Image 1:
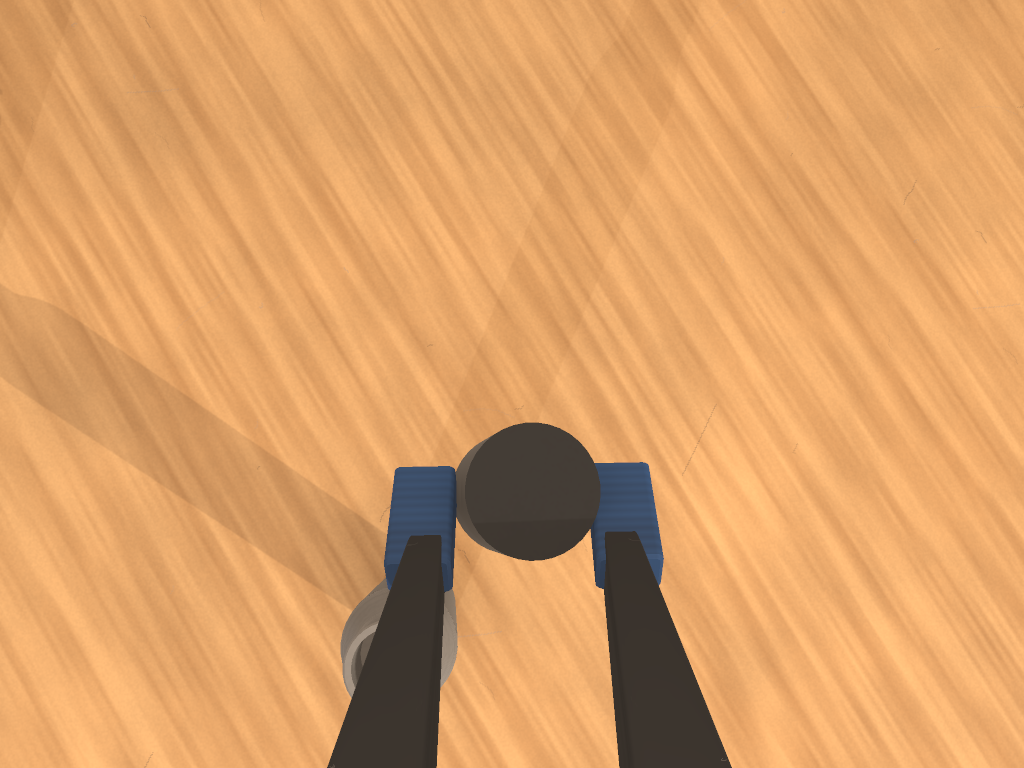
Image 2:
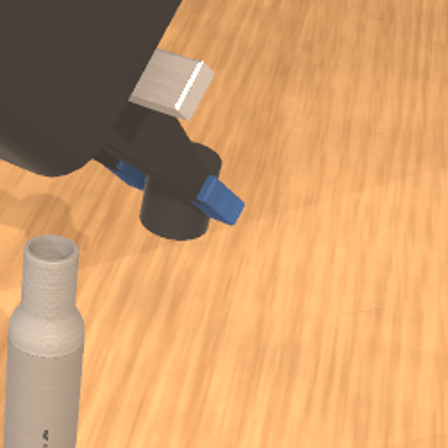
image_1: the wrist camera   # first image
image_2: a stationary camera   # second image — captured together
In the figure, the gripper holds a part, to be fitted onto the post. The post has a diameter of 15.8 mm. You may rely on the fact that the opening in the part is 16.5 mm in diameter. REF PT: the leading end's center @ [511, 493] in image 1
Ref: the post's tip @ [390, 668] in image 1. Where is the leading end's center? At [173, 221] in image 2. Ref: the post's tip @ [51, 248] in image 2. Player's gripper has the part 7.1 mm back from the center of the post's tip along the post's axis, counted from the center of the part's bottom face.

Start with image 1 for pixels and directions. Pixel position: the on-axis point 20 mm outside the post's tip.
[382, 690]

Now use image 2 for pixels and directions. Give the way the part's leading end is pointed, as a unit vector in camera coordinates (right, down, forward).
[-0.06, 0.83, 0.55]

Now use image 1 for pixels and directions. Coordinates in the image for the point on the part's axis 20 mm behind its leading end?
[532, 491]

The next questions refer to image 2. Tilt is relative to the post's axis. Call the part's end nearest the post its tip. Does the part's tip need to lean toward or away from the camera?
It needs to lean toward the camera.

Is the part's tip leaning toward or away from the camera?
It's leaning away from the camera.

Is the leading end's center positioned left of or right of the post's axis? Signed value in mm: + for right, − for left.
33

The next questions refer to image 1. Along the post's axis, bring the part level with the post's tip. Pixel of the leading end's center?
[508, 494]

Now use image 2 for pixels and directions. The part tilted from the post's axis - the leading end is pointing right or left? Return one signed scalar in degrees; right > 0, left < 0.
-4

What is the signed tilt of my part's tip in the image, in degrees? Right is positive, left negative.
-4°

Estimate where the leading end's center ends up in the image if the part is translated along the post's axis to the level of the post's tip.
[171, 243]

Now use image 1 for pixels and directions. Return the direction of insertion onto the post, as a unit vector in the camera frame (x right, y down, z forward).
[-0.06, 0.13, 0.99]

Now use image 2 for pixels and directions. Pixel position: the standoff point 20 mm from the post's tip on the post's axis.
[55, 185]

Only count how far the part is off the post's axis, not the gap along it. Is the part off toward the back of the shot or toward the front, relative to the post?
Toward the back

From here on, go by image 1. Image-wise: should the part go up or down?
Down

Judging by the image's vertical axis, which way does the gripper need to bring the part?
Down
